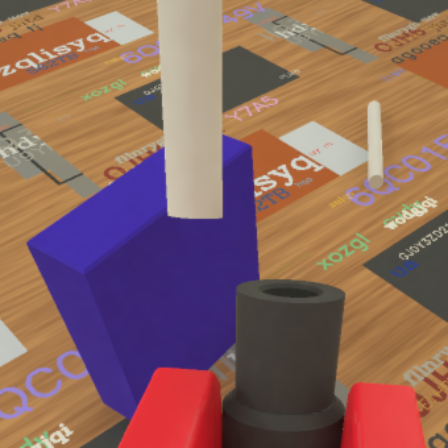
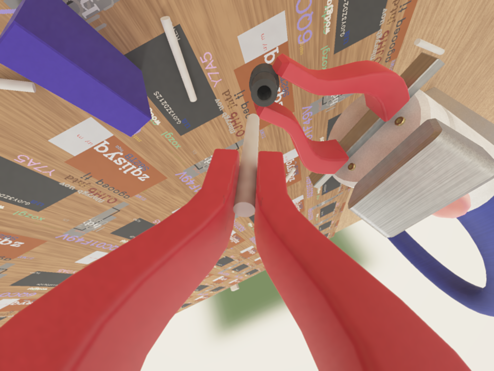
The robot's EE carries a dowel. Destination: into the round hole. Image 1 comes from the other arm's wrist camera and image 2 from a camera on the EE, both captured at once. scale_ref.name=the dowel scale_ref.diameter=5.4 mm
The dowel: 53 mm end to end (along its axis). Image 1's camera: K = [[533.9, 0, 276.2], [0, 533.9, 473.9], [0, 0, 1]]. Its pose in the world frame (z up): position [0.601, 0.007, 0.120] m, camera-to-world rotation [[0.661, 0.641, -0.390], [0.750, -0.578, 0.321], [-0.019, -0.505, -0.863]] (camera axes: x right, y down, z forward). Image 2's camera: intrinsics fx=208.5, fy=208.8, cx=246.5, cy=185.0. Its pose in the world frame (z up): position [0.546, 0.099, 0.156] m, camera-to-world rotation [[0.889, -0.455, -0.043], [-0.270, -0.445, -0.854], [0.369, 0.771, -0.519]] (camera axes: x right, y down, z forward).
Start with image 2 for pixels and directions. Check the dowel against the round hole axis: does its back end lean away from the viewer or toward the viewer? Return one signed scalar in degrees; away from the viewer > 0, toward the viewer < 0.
0.2
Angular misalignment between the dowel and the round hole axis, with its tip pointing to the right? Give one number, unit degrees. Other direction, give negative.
0.1
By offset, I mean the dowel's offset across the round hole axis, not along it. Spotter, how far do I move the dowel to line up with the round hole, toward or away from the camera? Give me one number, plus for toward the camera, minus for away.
+9.2 mm
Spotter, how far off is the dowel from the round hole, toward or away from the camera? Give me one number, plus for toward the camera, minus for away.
-9.2 mm
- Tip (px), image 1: [195, 215]
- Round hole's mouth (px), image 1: [290, 290]
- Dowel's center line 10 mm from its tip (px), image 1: [192, 94]
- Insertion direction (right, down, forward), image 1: [-0.05, 0.86, 0.51]
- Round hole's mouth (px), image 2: [264, 93]
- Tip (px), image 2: [253, 119]
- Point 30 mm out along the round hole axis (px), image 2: [264, 122]
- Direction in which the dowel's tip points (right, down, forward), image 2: [0.07, -0.65, 0.75]
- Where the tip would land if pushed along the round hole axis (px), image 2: [253, 113]
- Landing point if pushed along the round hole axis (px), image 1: [196, 284]
